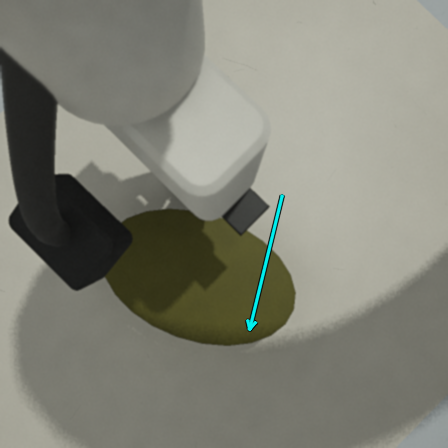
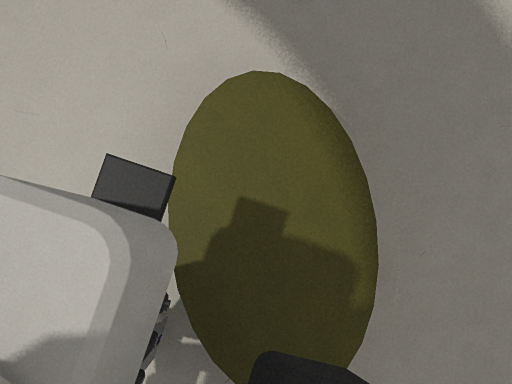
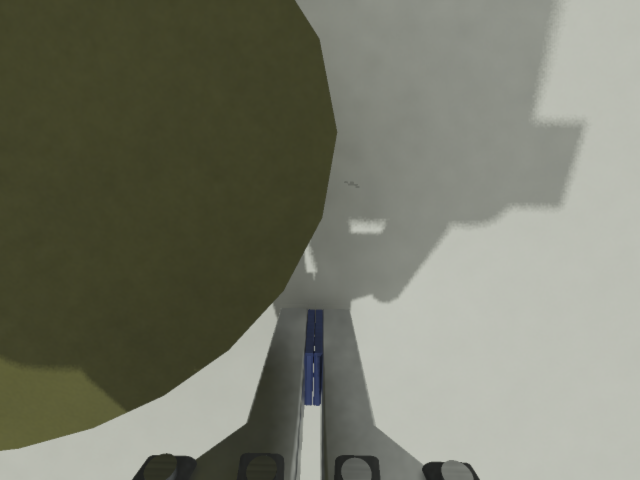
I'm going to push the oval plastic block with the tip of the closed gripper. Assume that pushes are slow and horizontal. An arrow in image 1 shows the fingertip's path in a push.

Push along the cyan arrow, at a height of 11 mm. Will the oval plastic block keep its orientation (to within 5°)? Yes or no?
No
